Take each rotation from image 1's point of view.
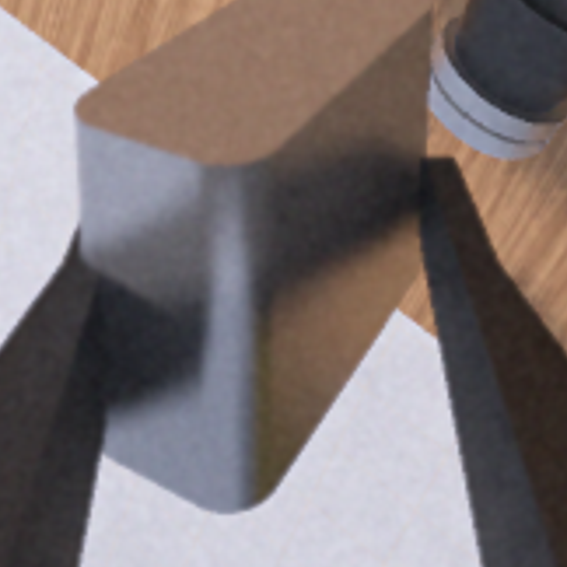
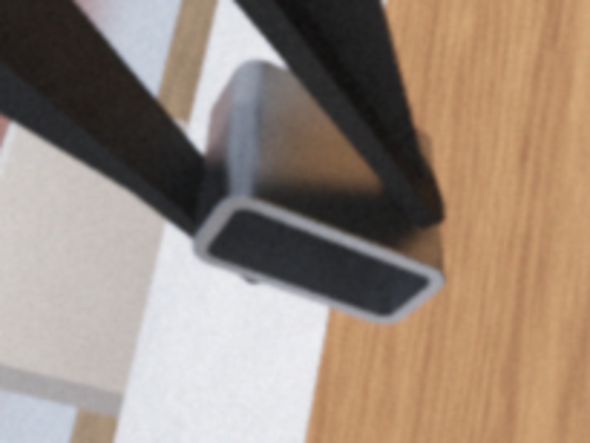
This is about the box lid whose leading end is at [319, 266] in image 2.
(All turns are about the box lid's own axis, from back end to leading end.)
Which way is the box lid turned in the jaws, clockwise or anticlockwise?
Clockwise
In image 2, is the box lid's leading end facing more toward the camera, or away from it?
Toward
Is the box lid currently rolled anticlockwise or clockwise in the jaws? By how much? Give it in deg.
Clockwise, 30.0 degrees
